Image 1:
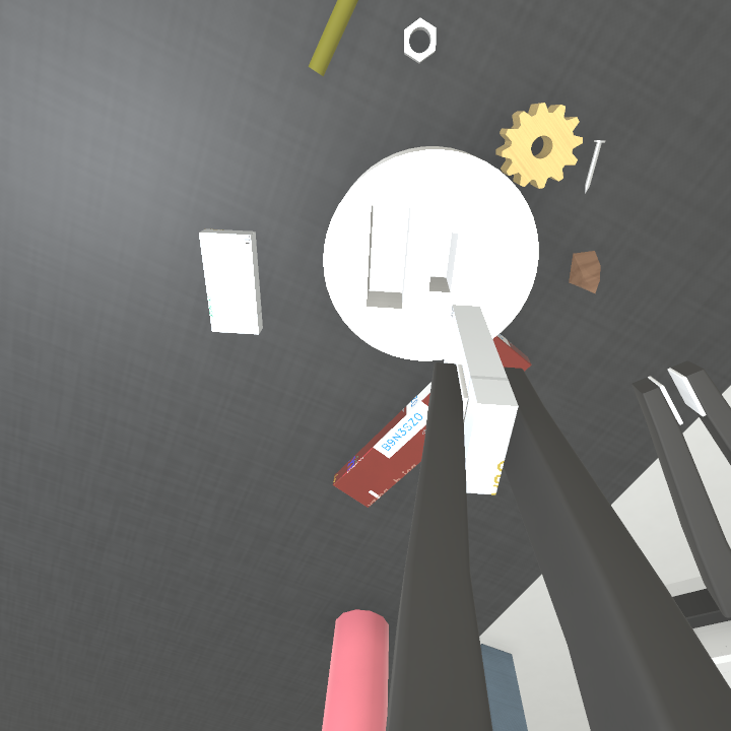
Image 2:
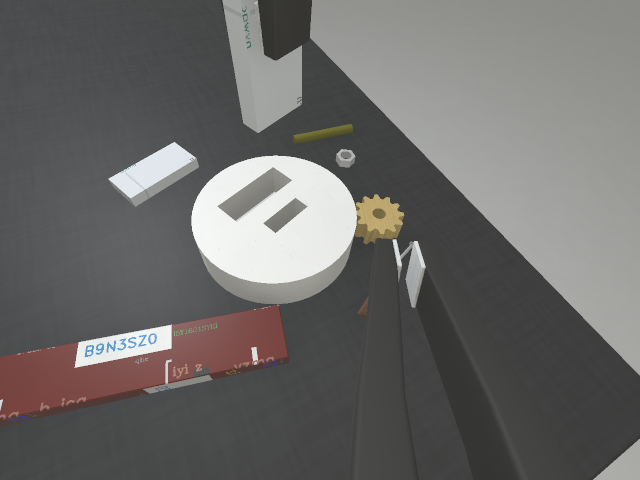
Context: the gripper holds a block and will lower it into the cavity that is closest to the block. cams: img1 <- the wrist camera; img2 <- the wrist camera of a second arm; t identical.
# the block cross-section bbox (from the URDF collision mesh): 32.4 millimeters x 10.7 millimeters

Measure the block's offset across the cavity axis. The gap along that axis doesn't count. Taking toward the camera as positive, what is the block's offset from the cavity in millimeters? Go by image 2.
5.4 mm
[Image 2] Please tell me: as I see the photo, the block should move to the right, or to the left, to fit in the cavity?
To the right
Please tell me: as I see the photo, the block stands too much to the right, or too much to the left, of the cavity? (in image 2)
Too much to the left
